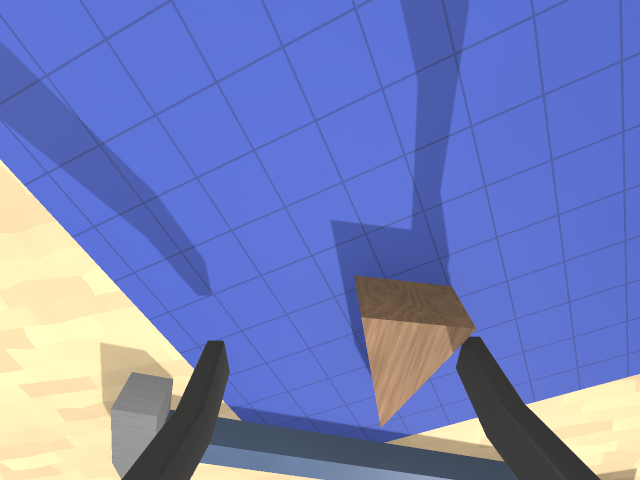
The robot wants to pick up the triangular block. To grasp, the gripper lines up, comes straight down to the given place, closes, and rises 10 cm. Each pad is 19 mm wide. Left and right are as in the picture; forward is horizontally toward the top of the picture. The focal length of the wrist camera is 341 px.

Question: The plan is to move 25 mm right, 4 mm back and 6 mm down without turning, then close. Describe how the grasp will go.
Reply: It's held firmly, and lifts cleanly.
